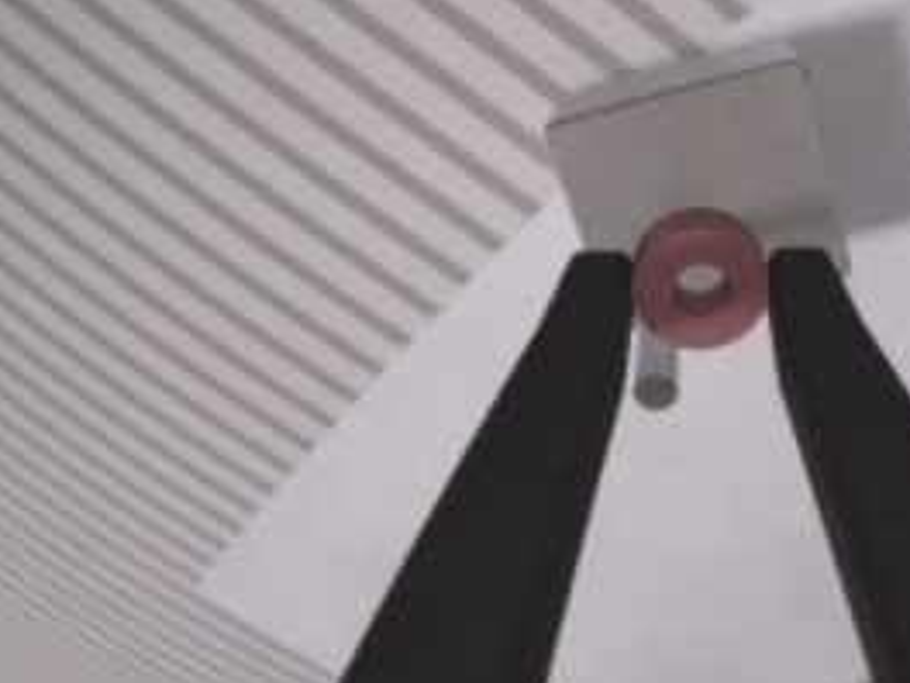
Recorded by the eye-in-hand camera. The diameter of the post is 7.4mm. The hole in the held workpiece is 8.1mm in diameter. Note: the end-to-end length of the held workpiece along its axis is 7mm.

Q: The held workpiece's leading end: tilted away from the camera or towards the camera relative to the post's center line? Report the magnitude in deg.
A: 0°
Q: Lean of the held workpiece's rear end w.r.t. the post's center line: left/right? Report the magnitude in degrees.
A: 3° right
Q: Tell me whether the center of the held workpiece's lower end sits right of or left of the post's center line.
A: Right
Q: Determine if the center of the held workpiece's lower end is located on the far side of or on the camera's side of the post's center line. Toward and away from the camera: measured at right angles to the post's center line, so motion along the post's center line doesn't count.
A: Camera's side
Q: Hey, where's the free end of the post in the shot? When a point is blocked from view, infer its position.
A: (655, 392)
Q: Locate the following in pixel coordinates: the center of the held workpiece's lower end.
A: (698, 266)
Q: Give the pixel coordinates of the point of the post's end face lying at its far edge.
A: (655, 411)
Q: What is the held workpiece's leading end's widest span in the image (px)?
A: 132
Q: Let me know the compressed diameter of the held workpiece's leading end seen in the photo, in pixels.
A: 116
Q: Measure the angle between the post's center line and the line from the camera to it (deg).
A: 36
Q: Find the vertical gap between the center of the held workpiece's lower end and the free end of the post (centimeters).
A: 0.37
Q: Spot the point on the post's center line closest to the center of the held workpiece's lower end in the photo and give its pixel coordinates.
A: (654, 406)
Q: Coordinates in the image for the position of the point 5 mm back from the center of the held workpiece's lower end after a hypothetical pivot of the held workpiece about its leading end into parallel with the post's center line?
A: (698, 283)
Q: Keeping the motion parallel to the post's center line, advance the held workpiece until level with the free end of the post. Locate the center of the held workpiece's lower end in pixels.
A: (698, 255)
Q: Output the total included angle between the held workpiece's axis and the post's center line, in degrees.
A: 3
